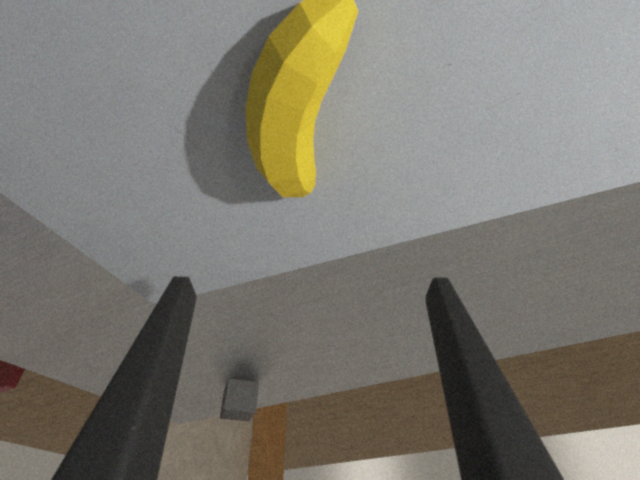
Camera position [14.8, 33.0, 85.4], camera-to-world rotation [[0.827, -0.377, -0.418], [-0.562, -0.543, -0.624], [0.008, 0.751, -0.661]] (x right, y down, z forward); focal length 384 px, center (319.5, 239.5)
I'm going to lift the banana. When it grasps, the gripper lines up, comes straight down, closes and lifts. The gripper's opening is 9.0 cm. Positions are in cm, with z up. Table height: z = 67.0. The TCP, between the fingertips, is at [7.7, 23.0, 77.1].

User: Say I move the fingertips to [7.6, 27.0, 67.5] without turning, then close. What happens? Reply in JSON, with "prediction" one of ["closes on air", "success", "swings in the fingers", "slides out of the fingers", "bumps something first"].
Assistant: {"prediction": "success"}

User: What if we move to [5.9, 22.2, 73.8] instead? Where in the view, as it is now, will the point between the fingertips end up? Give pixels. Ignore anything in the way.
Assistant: [290, 249]

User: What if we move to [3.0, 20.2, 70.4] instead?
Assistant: [274, 241]
